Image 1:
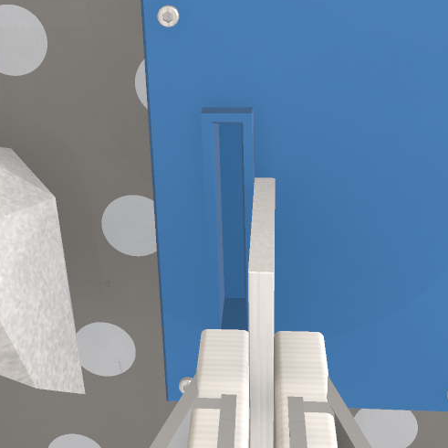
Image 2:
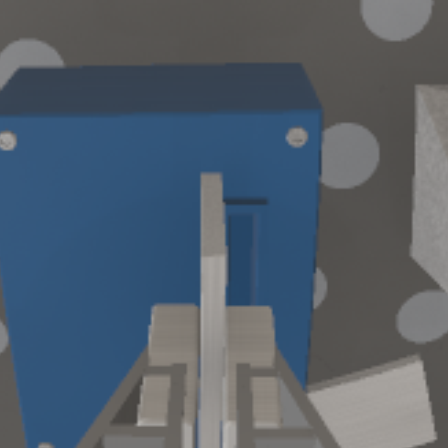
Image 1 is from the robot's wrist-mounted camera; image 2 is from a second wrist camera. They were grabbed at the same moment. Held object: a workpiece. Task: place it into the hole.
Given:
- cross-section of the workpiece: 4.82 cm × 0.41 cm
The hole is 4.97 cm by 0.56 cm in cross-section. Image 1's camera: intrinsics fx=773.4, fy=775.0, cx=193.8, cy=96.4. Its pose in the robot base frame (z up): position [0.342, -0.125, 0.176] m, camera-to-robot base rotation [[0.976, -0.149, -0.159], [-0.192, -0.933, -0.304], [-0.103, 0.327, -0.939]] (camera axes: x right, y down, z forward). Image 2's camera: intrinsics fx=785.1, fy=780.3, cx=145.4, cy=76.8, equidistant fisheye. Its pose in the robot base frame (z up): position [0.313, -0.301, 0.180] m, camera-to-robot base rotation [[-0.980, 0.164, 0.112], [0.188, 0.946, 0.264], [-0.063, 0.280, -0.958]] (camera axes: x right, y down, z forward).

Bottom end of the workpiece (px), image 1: (264, 280)
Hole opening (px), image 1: (229, 234)
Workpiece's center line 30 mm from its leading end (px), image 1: (261, 374)
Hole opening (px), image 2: (242, 312)
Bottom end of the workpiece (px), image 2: (210, 273)
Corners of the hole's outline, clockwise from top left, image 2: (230, 215), (257, 214), (251, 396), (228, 397)
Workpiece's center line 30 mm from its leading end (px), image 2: (211, 354)
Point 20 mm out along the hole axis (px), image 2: (246, 366)
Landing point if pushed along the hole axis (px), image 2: (210, 272)
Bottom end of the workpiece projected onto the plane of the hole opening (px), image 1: (264, 279)

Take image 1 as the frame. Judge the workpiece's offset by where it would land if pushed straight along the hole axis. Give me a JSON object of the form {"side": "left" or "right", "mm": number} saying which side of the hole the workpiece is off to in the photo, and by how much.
{"side": "right", "mm": 8.0}

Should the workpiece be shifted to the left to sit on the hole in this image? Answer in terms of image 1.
Yes

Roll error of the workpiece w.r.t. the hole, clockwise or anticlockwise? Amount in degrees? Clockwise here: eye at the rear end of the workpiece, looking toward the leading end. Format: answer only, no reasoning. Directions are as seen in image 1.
Clockwise, 1 degree

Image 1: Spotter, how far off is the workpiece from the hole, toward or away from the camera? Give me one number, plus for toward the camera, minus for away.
-10.1 mm

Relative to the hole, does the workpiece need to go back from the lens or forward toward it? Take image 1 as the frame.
Forward toward the lens, 10.1 mm.

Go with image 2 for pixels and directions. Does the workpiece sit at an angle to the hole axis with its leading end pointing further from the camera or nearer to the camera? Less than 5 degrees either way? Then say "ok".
ok

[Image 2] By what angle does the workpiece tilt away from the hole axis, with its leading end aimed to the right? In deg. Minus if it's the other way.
0
